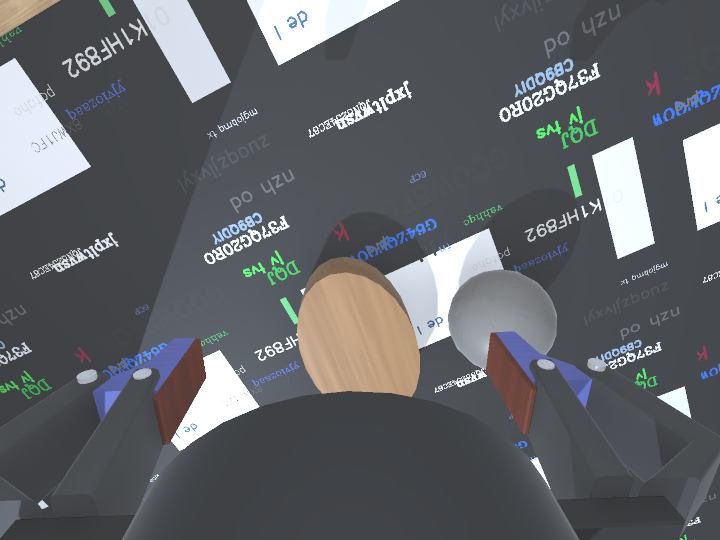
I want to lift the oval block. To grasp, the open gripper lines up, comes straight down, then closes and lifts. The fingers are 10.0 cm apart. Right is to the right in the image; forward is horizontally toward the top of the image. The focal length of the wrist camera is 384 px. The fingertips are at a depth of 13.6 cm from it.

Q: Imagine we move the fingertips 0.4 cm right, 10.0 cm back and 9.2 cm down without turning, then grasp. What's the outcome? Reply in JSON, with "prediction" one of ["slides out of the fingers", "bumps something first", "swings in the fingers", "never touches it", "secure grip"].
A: {"prediction": "slides out of the fingers"}
